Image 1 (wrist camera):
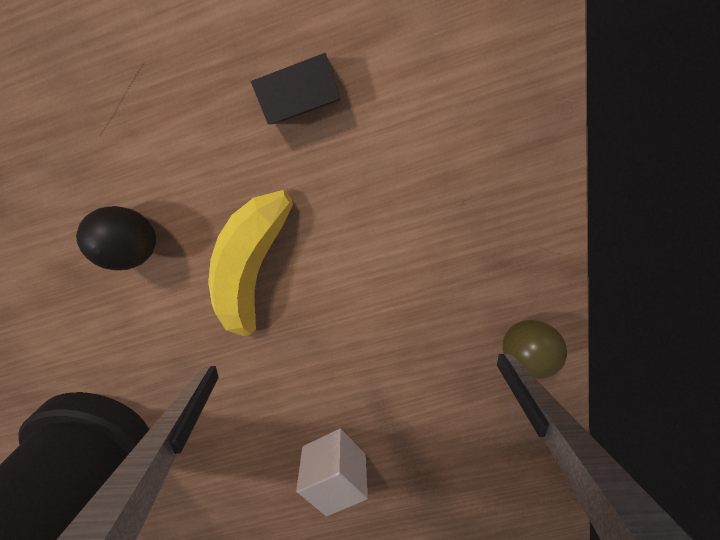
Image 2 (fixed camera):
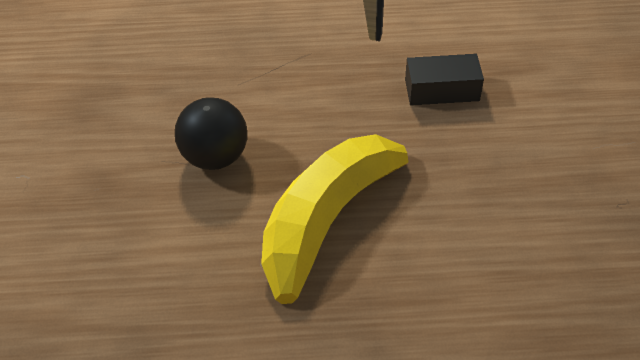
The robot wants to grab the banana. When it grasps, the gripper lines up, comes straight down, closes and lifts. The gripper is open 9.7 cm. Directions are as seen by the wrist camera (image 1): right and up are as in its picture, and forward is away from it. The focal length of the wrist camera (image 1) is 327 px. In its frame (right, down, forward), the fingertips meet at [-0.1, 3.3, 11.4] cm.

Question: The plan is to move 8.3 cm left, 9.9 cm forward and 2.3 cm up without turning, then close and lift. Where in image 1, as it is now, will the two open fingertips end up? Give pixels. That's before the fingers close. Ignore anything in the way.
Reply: [156, 288] and [306, 282]

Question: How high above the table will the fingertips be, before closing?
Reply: 0.9 cm

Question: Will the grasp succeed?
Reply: Yes

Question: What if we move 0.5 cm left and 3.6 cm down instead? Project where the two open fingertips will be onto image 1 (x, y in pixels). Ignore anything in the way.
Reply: [203, 475] and [483, 462]

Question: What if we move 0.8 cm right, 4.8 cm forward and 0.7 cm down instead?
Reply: [276, 356] and [472, 348]

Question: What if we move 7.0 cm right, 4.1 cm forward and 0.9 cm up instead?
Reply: [404, 323] and [608, 315]

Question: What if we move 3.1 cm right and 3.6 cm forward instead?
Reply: [320, 346] and [532, 337]
